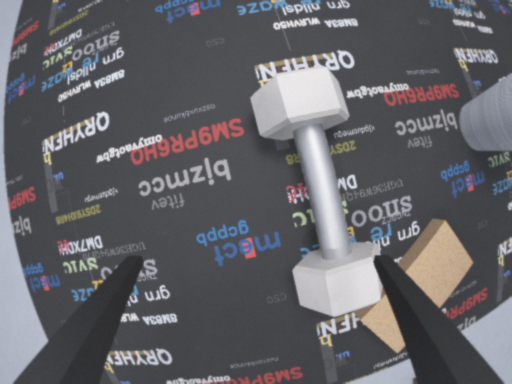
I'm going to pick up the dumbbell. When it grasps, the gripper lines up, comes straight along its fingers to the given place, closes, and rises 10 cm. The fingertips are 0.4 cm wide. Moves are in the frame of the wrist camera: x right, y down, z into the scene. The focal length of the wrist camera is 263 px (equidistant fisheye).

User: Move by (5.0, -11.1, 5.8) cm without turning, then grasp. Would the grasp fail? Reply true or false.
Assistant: true

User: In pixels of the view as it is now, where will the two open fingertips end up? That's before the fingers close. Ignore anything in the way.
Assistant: (260, 66) and (394, 76)
